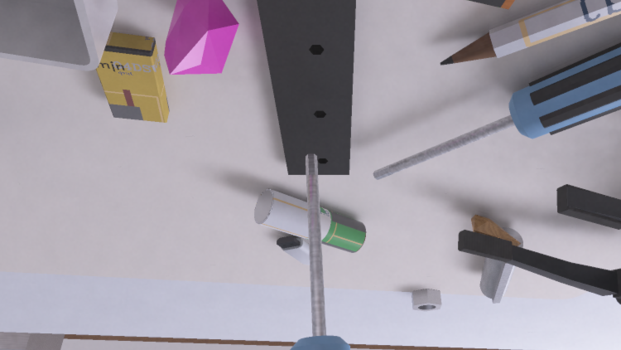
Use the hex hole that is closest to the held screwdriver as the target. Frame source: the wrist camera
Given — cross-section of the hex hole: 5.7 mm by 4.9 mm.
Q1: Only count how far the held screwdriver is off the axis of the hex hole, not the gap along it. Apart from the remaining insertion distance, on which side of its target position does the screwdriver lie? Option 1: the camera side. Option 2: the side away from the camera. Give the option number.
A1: 2
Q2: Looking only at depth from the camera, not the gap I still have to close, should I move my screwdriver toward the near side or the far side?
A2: Toward the near side.
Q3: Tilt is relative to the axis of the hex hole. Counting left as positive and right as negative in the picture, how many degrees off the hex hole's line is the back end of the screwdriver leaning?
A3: -4°
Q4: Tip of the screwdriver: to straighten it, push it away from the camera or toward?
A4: Away
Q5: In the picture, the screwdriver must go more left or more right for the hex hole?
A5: More right
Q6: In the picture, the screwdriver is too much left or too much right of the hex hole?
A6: Too much left
